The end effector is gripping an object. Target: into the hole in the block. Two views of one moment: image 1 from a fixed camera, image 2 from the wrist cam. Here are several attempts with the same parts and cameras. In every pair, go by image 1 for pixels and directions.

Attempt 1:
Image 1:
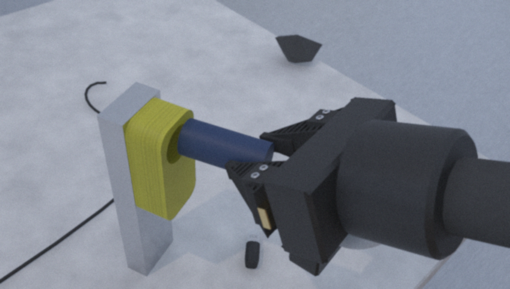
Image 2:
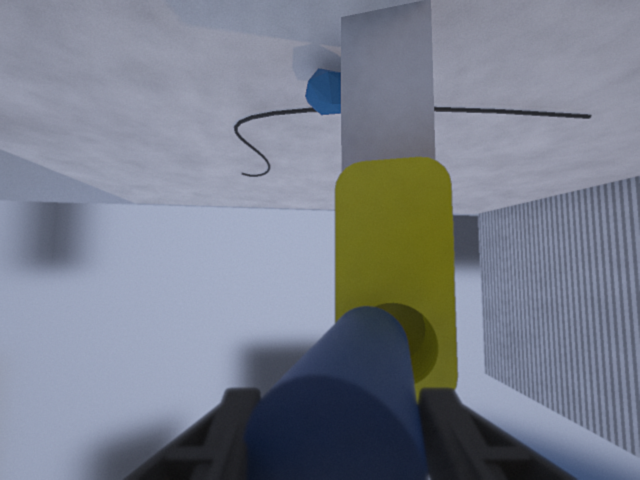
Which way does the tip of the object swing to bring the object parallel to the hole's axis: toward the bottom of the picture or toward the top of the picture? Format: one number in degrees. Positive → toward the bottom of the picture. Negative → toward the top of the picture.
-3
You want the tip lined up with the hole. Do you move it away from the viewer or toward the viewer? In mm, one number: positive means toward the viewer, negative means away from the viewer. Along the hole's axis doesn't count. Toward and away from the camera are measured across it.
6.0
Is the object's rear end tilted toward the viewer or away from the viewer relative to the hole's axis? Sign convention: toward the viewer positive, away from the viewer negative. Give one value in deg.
-3
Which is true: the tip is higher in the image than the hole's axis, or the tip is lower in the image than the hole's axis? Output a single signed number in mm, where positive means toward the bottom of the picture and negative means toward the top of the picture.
-6.9

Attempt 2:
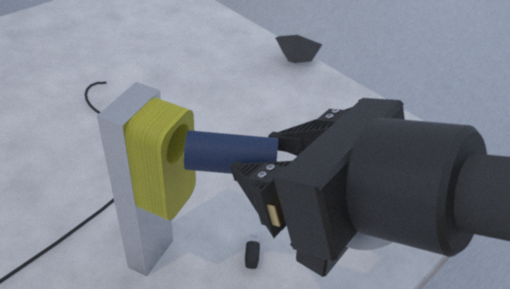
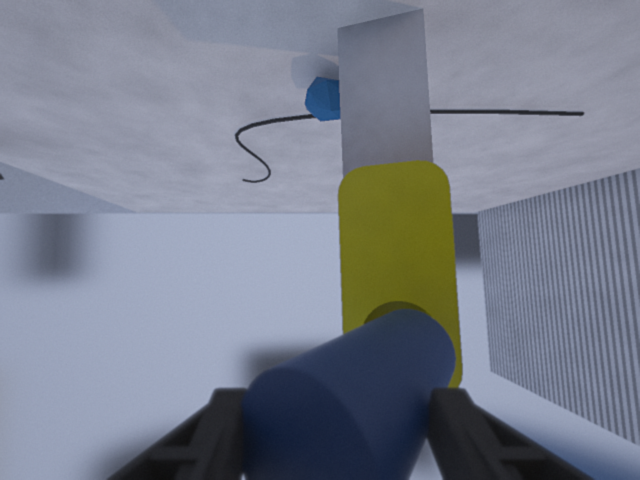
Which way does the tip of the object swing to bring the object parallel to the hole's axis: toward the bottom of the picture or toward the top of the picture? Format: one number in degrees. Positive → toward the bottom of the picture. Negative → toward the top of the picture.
-16
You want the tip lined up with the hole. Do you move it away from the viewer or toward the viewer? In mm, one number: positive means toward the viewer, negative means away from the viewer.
-2.1
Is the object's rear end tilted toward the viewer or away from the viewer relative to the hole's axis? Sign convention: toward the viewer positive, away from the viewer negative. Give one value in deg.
-15
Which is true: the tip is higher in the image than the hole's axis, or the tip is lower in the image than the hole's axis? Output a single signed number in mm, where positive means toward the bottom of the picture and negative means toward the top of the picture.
1.8
